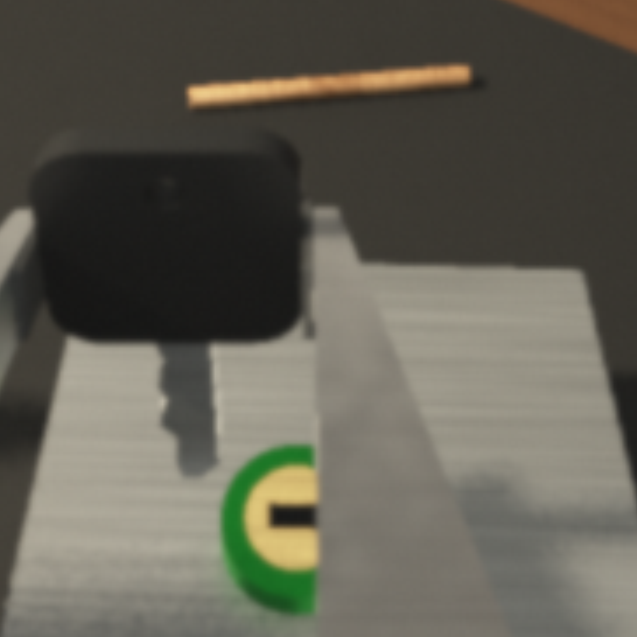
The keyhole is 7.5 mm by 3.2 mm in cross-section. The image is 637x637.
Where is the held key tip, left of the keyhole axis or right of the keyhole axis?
left
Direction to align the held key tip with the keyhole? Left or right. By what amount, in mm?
12.8 mm right
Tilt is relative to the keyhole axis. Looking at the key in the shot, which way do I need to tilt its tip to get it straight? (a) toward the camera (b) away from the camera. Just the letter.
b
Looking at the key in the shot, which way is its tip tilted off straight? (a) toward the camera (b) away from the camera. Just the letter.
a
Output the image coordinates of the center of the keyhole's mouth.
[297, 516]
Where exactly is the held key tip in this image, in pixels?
[192, 467]
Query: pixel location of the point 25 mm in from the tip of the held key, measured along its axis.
[180, 325]
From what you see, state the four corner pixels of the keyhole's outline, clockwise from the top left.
[268, 503], [326, 504], [326, 530], [267, 528]
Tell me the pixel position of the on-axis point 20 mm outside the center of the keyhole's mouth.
[299, 421]
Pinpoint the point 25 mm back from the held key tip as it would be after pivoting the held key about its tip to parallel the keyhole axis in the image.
[185, 335]
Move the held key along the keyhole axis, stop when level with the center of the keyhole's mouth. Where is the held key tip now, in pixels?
[195, 516]
